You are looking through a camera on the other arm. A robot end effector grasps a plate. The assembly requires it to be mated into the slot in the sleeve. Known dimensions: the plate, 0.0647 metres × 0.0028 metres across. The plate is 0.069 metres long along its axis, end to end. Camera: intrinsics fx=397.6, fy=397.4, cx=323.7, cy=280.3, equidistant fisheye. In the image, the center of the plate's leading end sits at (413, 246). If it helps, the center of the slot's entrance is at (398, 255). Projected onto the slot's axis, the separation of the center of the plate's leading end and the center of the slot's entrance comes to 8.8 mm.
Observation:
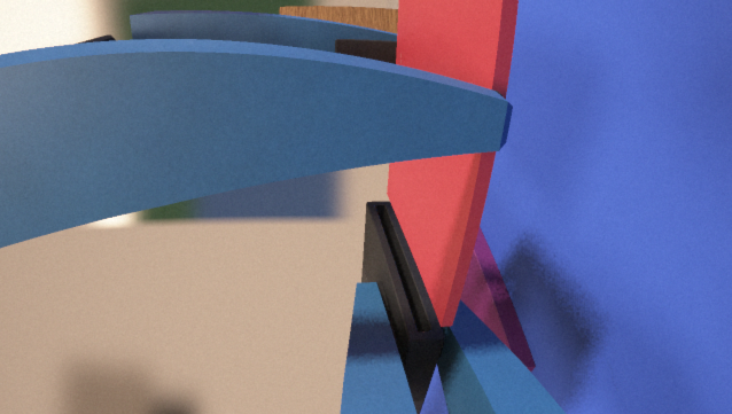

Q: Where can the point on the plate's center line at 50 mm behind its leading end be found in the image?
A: (434, 73)
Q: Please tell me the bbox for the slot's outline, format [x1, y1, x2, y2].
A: [375, 204, 431, 331]
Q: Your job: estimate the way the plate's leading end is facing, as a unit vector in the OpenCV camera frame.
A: [0.01, 0.76, 0.65]
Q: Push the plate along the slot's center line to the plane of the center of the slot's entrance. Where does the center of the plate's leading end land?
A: (409, 269)
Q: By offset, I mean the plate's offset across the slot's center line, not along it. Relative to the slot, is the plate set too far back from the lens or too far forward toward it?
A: Too far forward toward the lens, 6.7 mm.
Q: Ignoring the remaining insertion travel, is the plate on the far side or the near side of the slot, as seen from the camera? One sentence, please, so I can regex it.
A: It is on the near side.
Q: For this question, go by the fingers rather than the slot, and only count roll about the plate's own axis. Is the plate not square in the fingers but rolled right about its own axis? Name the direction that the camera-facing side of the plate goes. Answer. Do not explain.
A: Yes
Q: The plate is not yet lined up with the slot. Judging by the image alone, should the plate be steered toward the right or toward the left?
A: Toward the left
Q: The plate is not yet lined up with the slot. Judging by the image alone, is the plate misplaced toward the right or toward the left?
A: Toward the right
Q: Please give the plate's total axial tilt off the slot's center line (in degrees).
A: 0 degrees
